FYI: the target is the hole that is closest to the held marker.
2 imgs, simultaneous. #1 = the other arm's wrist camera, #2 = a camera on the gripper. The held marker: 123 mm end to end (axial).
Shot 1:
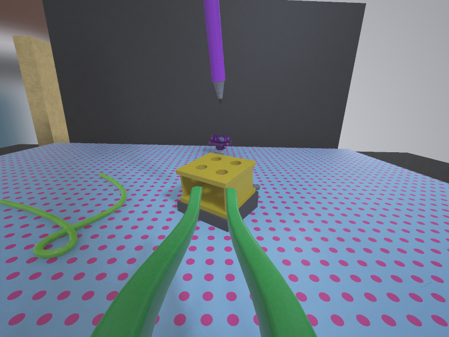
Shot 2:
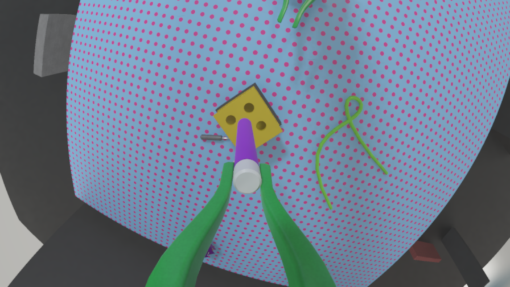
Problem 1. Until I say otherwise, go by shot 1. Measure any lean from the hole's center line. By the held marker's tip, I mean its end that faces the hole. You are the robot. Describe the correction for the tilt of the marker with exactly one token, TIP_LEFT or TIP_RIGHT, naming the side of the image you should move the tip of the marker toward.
TIP_LEFT
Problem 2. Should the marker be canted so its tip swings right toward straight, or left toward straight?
Left
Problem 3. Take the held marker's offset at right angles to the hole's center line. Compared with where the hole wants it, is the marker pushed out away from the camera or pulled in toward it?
Pushed out
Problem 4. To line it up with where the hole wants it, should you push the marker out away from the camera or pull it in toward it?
Pull in
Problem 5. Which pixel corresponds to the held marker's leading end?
(220, 104)
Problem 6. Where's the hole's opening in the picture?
(221, 172)
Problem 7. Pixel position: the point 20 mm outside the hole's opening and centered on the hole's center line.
(220, 154)
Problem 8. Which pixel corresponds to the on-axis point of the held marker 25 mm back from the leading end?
(218, 75)
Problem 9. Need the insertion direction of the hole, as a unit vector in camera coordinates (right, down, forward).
[0.06, 0.91, 0.41]
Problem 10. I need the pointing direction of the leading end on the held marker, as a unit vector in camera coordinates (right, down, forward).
[0.10, 0.90, 0.42]
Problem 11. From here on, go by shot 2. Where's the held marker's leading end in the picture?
(244, 120)
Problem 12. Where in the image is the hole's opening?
(249, 108)
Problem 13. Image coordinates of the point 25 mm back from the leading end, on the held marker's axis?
(244, 126)
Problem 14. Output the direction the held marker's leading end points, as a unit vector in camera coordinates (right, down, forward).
[-0.06, -0.32, 0.95]
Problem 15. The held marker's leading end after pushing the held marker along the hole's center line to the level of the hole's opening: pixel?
(246, 108)
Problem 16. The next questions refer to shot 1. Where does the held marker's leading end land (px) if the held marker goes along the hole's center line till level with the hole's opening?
(224, 171)
